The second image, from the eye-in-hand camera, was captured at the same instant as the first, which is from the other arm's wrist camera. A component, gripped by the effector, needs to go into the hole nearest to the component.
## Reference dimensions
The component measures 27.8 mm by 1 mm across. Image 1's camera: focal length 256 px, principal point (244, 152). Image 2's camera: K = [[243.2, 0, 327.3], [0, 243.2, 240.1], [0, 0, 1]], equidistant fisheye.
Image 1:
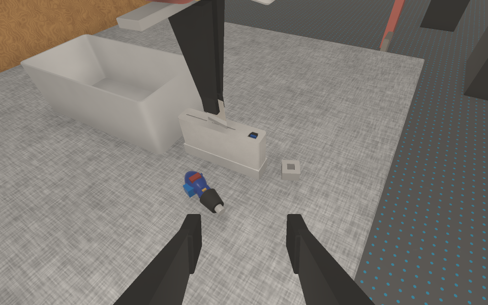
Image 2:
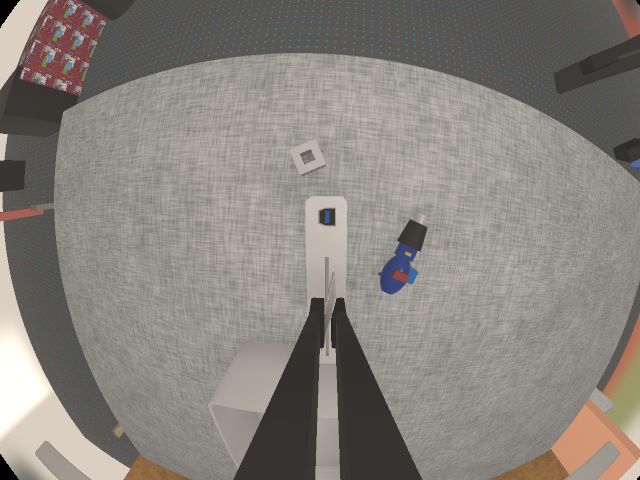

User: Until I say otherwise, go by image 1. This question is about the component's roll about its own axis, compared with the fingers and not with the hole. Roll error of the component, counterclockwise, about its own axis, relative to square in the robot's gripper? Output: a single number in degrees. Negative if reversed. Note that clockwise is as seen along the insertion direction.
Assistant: -12
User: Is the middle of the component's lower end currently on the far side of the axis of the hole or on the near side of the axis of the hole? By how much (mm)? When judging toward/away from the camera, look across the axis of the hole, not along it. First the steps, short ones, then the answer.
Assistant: Image 1: leading end at (217, 123), hole at (223, 125)
Image 2: leading end at (328, 295), hole at (327, 282)
Let g be the gap along the axis, d the offset away from image 1's camera, and s the offset to the right in image 1
s ≈ -5.9 mm
In image 1 it looks 2.8 mm out along the axis: 0.77 g + 0.63 d + 0.01 s = 2.8
In image 2 it looks 0.8 mm across the axis (right is positive): -0.77 d - 0.63 s = 0.8
Solving: g = 0.6 mm, d = 3.8 mm
Answer: 3.8 mm to the far side
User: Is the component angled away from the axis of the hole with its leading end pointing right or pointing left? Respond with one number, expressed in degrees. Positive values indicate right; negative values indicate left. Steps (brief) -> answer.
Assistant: Leading end at (217, 123)
10 mm back along its center line: (216, 116)
If it were straight, that would be at (216, 116)
The difference has a component of 0.2 px left
At about 0.96 px/mm, that's 0.2 / 0.96 = 0.2 mm
Its tail end leans asin(0.2 / 10) = 1° that way, so its leading end points right
Answer: 1
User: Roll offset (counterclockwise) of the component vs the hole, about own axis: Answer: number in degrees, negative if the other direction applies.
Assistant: -12
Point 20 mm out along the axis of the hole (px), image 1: (221, 110)
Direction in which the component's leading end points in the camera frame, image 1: [0.07, 0.70, 0.72]
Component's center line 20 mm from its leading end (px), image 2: (328, 312)
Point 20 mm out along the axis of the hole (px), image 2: (326, 297)
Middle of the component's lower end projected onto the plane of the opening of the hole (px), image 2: (328, 294)
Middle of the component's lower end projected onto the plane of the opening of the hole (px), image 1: (217, 124)
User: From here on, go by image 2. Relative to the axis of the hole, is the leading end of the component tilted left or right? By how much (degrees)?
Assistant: 1 degree left
